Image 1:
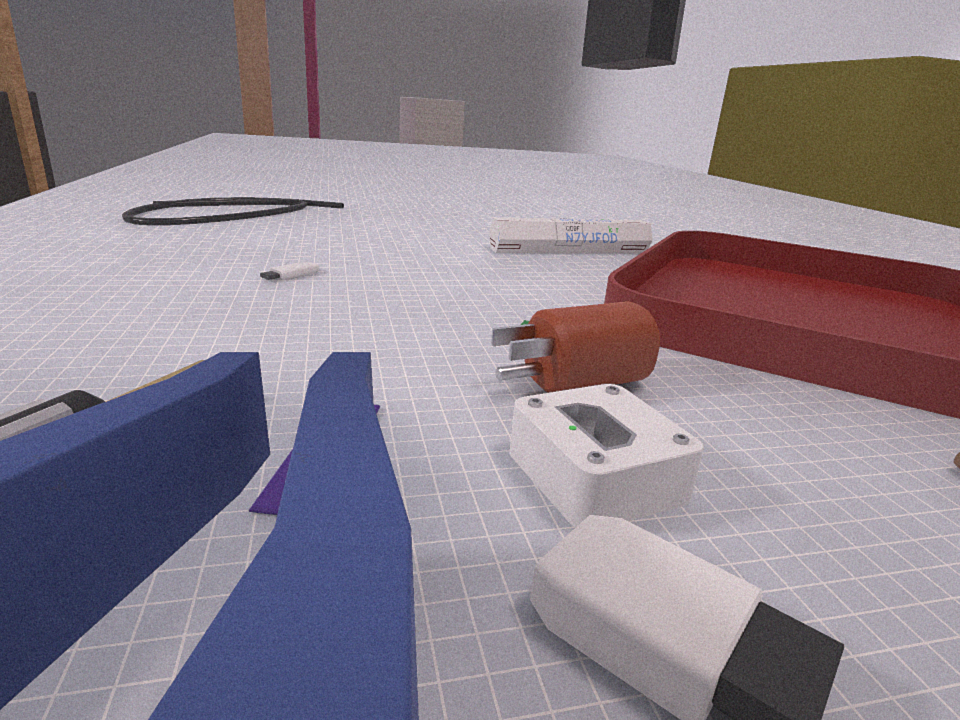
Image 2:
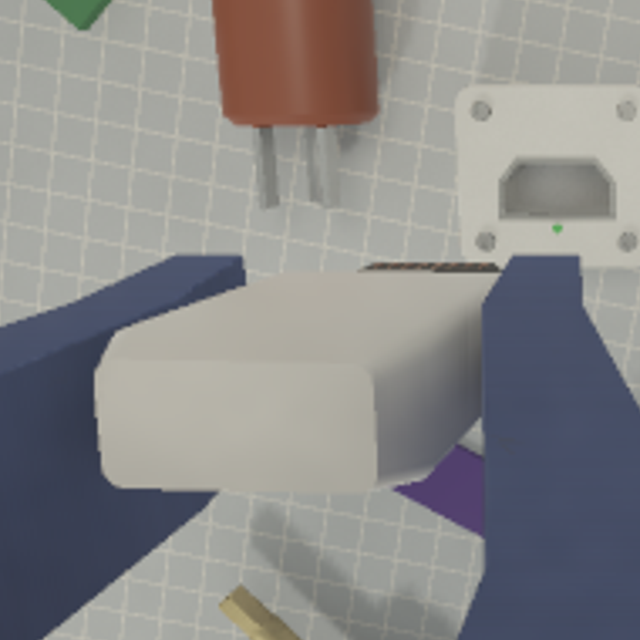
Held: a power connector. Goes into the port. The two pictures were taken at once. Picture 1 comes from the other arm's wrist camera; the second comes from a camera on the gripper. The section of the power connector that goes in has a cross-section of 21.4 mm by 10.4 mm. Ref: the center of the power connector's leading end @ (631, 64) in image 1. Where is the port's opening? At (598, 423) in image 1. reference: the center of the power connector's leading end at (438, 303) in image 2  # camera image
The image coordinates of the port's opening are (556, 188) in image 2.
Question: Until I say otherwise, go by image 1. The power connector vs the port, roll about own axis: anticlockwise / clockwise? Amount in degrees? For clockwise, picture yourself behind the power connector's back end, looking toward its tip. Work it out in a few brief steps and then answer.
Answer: Across its tip, its midline runs from (610, 62) to (650, 67)
Matched to the port, that would run from (610, 62) to (650, 67)
So it's rolled about 0°
Final answer: 0°

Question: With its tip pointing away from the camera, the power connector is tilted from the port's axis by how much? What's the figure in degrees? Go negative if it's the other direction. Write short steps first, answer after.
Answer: If it were straight, the power connector would be seen about 94° from end-on
It's seen about 97° from end-on
Its back end leans 97 - 94 = 3° further from the camera, so its tip points nearer to the camera
Final answer: -3

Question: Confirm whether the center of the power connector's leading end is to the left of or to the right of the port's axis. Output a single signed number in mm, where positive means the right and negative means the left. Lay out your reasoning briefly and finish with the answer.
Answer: Tip at (631, 64), port at (598, 423)
Gap along the axis ≈ 85.4 mm
Pushed straight in, it lands at (576, 423)
Its miss has a component of 21.4 px to the left
Scale that way ≈ 3.83 px/mm
Offset = 21.4 / 3.83 = 5.6 mm
Final answer: -5.6

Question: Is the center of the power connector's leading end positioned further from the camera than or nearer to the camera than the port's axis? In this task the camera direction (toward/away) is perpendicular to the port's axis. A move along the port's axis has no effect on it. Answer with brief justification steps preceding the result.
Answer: Tip at (631, 64), port at (598, 423)
Gap along the axis ≈ 85.4 mm
Pushed straight in, it lands at (576, 423)
Its miss has a component of 3.8 px nearer to the camera
Scale that way ≈ 1.79 px/mm
Offset = 3.8 / 1.79 = 2.1 mm
Final answer: Nearer
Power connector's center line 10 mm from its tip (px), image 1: (638, 9)
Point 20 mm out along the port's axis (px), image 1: (609, 354)
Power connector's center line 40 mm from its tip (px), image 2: (293, 391)
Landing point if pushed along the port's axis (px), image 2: (548, 216)

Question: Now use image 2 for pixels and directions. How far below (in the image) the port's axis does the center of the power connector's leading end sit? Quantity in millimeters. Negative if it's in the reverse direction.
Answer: 5.7

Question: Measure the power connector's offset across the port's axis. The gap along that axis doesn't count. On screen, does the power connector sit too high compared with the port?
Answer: No
